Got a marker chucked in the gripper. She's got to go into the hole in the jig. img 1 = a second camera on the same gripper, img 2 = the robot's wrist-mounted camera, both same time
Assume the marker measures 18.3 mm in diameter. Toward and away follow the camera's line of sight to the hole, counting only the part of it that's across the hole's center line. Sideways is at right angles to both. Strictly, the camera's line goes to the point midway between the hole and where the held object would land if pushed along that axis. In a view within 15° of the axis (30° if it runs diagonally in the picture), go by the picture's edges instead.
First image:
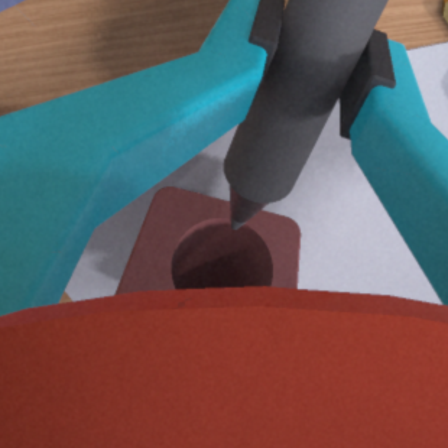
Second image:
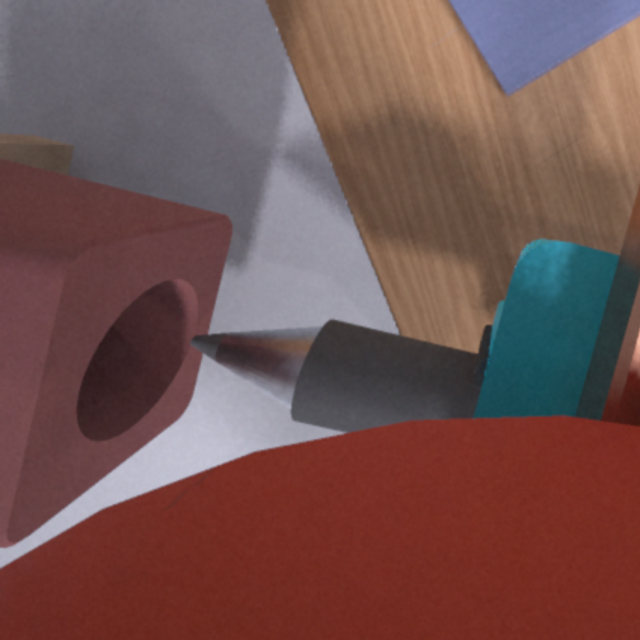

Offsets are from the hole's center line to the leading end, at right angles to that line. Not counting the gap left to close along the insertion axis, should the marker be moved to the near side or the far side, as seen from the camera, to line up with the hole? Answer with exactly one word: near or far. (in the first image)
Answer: near
